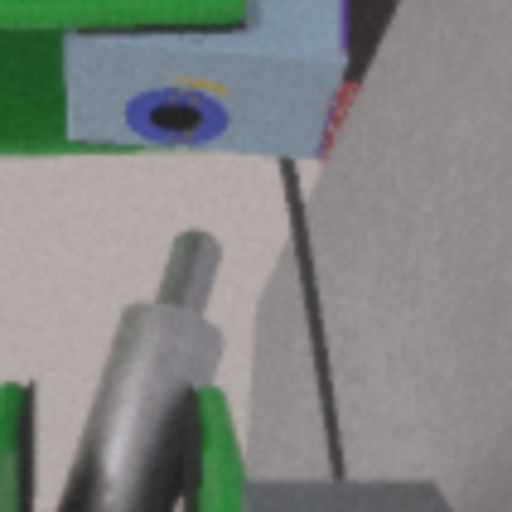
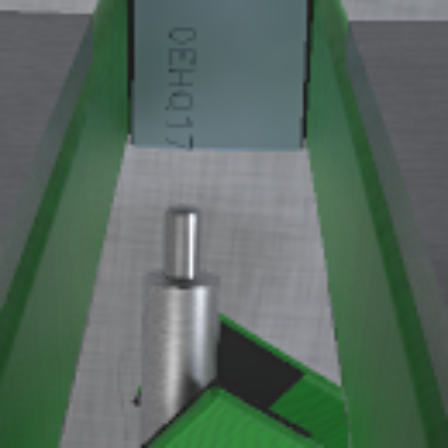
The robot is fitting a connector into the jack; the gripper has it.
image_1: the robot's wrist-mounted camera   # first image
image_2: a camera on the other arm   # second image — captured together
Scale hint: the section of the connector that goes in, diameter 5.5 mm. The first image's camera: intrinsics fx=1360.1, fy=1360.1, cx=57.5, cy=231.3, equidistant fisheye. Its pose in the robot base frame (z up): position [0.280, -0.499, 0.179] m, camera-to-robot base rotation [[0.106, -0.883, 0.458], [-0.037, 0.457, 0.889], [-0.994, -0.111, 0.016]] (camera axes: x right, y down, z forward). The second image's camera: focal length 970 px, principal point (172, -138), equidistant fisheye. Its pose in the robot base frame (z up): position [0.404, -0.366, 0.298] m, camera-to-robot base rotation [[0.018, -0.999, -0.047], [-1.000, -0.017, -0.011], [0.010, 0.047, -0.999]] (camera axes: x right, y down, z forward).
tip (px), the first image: (200, 239)
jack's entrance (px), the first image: (176, 117)
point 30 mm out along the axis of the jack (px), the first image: (156, 366)
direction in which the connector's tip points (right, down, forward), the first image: [0.30, -0.85, 0.44]
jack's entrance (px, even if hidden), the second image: (193, 121)
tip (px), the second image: (183, 206)
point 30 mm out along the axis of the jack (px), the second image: (188, 311)
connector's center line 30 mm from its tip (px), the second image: (178, 395)
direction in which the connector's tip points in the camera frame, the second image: [0.02, -0.99, 0.16]
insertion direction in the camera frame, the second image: [0.02, -1.00, -0.05]
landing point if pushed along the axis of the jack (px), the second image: (185, 113)
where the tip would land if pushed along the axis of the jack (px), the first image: (207, 126)
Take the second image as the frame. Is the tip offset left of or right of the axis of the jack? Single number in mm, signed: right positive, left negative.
-1.1
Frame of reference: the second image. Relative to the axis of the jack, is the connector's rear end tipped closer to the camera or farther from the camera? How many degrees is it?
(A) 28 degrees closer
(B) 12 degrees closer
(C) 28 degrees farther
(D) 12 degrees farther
B
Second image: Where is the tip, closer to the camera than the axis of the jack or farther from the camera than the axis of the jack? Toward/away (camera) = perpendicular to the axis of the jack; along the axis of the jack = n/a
farther
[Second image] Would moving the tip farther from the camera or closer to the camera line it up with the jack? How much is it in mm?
closer, 3.7 mm
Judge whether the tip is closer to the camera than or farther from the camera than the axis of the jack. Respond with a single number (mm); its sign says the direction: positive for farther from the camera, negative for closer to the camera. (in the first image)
1.3
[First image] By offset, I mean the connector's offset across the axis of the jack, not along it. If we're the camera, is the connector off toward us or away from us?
away from us
